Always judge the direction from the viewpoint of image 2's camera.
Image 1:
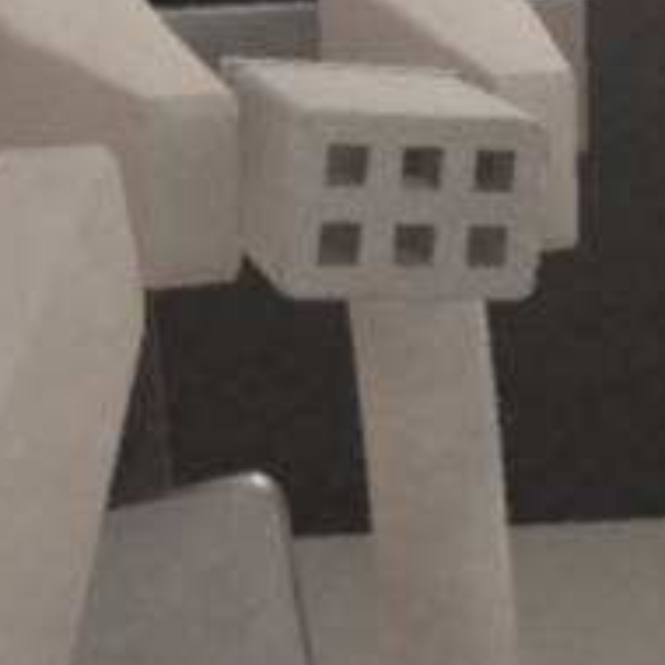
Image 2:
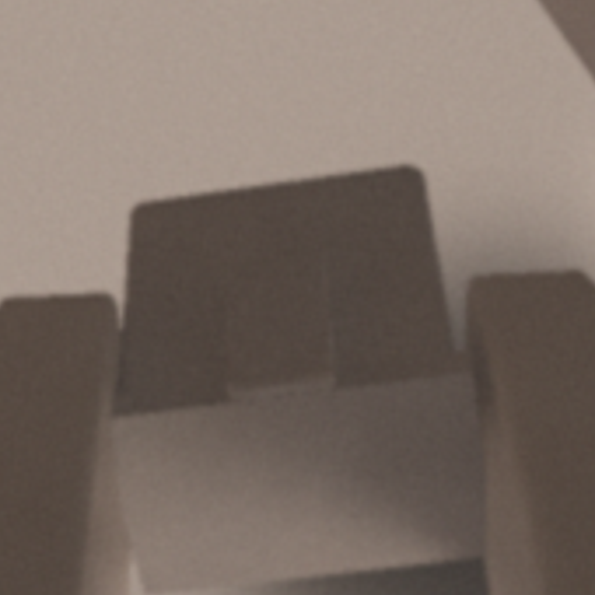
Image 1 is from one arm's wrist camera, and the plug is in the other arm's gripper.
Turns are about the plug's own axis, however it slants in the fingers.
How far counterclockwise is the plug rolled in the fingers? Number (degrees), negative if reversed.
6
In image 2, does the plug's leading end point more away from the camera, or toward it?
Away
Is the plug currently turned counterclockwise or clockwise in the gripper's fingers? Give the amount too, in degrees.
6 degrees counterclockwise
